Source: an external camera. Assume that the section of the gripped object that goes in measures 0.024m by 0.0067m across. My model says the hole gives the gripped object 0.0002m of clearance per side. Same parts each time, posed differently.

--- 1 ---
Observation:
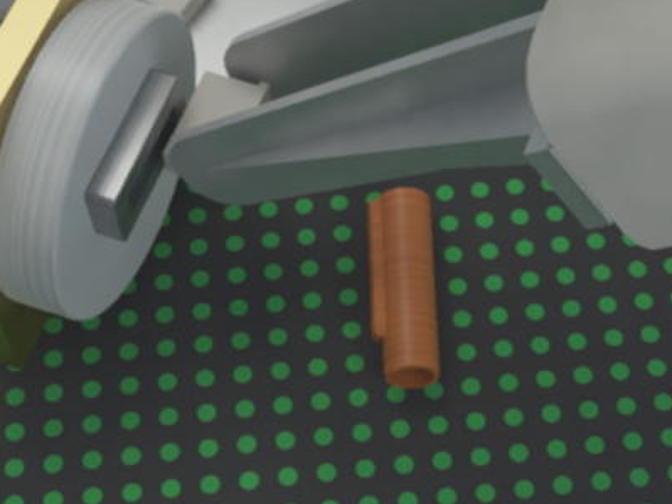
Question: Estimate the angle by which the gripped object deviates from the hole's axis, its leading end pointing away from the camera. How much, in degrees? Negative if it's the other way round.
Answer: 0
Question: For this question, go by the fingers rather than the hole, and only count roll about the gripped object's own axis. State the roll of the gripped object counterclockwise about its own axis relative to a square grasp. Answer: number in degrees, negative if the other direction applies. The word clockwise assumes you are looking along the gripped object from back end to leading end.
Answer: 3

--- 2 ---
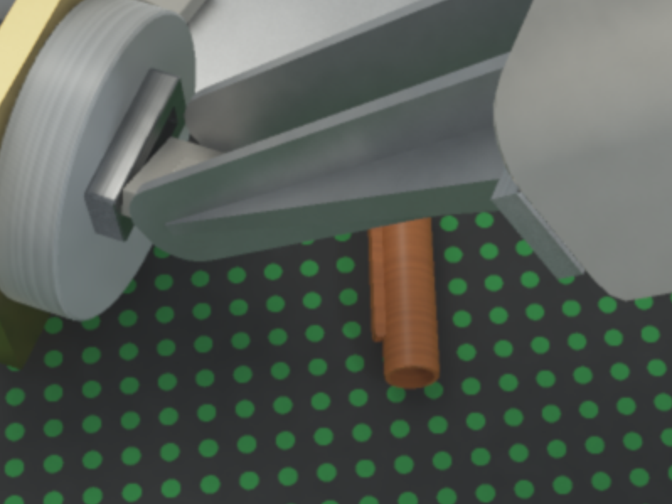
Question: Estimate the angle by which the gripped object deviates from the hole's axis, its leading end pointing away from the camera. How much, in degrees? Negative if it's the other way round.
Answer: 0
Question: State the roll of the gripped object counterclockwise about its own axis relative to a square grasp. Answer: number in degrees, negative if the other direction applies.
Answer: -19

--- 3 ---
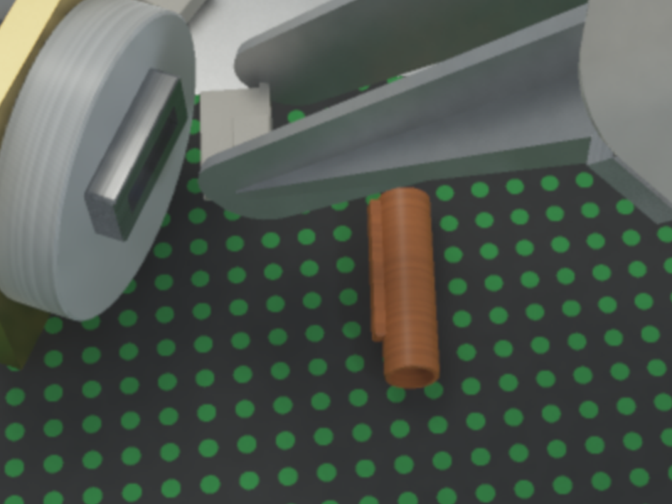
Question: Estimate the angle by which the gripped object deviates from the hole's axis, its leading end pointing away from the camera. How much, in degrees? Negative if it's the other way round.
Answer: -12
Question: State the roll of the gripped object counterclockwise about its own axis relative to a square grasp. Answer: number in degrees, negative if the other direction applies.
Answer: 0
